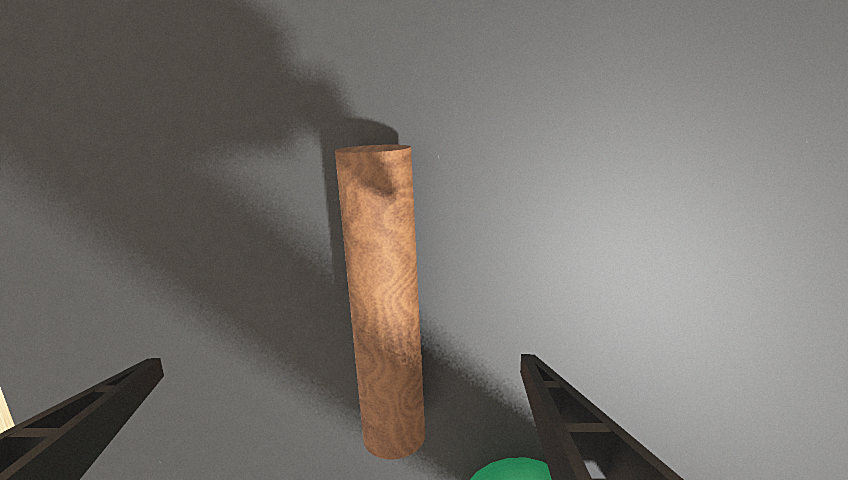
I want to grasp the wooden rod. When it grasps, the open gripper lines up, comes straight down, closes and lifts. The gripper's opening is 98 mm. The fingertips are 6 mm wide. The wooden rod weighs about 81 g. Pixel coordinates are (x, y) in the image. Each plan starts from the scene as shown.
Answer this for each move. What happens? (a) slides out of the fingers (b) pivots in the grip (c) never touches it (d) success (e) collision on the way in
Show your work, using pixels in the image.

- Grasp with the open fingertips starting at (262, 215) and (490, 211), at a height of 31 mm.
Way in: clear.
The fingers overlap it by 2 mm from their tips.
They meet a corner or a slope.
That's too steep for friction to hold.
Answer: a

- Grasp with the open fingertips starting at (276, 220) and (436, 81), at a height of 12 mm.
Way in: clear.
The fingers overlap it by 21 mm from their tips.
They meet a corner or a slope.
That's too steep for friction to hold.
Answer: a

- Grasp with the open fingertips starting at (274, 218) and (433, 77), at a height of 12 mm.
Way in: clear.
The fingers overlap it by 20 mm from their tips.
They meet a corner or a slope.
That's too steep for friction to hold.
Answer: a

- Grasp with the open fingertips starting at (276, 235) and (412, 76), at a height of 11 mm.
Way in: clear.
The fingers overlap it by 21 mm from their tips.
They meet a corner or a slope.
That's too steep for friction to hold.
Answer: a

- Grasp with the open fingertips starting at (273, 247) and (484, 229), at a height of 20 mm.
Way in: clear.
The fingers overlap it by 14 mm from their tips.
Width at the pads: 32 mm
Once gripped, the pads press on it about 15° from head-on.
Weight: about 81 g
Center of mass: (384, 306), 36 mm horizontally from the middle of where it's gripped
The pads can hold that.
Answer: d

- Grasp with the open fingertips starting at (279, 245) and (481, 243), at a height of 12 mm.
Way in: clear.
The fingers overlap it by 22 mm from their tips.
Width at the pads: 32 mm
Once gripped, the pads press on it head-on.
Weight: about 81 g
Center of mass: (384, 306), 30 mm horizontally from the middle of where it's gripped
The pads can hold that.
Answer: d

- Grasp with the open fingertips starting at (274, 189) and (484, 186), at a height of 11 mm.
Way in: clear.
The fingers overlap it by 22 mm from their tips.
Width at the pads: 33 mm
Once gripped, the pads press on it head-on.
Weight: about 81 g
Center of mass: (384, 306), 58 mm horizontally from the middle of where it's gripped
The pads can hold that.
Answer: d

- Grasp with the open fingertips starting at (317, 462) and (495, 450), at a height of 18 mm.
Way in: clear.
Between the pads: nothing. They close 10 mm to the side of it.
Answer: c
